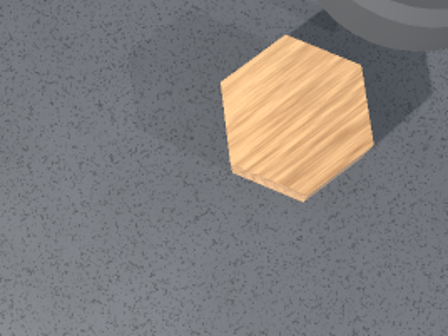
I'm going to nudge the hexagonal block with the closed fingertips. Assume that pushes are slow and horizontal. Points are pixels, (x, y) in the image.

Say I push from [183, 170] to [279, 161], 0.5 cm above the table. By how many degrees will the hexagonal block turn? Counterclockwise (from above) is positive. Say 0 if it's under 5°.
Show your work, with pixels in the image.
In the image, it goes mostly right.
The center of mass is at [294, 120]. Projected to the push's height, it's at [293, 125].
The push's line passes below the center of mass.
Pushing right, below the center of mass, turns it counterclockwise.
Answer: 22
